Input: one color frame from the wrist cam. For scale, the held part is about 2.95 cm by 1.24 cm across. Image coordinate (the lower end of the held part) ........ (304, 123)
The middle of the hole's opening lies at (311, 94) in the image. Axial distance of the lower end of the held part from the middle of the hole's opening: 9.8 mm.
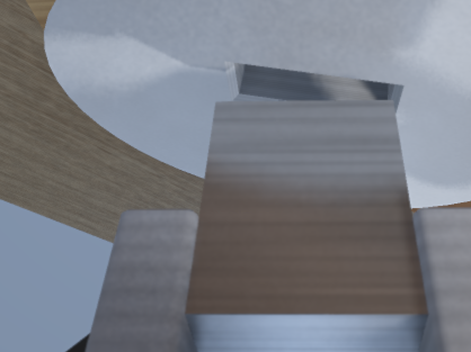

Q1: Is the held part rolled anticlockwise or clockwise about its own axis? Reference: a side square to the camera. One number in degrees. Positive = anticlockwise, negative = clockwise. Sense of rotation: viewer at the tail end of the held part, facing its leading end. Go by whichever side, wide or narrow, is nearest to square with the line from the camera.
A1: 1

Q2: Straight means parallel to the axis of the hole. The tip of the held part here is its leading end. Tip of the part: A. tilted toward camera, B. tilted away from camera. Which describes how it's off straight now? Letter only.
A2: B

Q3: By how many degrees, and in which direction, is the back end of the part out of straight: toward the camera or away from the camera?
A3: 12°, toward the camera

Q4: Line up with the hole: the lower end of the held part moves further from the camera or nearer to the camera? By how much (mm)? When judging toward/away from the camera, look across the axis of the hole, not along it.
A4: 7.6 mm further

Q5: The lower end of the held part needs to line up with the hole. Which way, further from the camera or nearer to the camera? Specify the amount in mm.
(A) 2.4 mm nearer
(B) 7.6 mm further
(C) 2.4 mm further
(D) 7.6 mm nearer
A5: B

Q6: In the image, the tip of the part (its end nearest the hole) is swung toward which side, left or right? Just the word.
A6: left

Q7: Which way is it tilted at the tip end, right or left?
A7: left

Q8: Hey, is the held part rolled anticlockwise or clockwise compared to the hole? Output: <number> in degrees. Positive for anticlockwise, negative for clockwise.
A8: 2

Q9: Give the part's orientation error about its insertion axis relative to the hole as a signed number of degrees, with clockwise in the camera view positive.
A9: -2°
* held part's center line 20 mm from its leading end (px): (305, 238)
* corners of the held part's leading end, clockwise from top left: (215, 101), (393, 99), (387, 144), (223, 145)
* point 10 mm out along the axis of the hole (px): (304, 143)
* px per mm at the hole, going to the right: 5.2
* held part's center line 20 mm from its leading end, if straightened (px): (286, 247)
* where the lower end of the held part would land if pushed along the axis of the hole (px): (312, 74)
